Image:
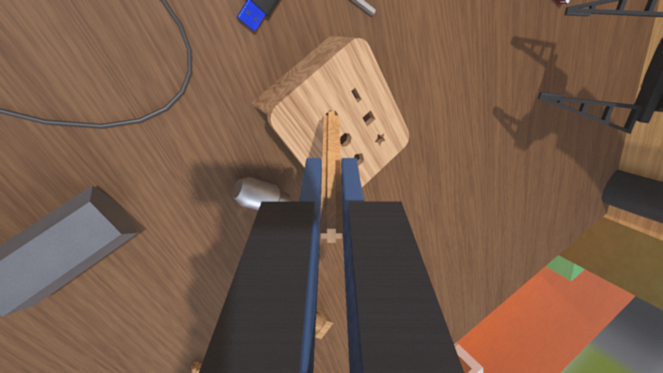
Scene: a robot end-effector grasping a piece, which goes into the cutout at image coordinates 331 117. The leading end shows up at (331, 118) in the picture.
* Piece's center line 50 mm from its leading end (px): (331, 173)
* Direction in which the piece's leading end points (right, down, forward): [0.00, -0.68, 0.73]
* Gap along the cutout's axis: 16 mm
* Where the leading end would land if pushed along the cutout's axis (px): (319, 112)
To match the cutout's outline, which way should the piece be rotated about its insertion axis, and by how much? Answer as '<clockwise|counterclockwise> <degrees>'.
counterclockwise 29
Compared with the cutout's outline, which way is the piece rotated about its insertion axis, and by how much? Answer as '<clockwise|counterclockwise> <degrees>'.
clockwise 29
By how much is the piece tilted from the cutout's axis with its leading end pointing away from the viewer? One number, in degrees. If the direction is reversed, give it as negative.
19
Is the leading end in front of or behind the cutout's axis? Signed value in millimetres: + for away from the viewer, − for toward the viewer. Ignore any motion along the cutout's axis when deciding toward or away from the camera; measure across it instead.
-10
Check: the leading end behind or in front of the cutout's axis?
In front
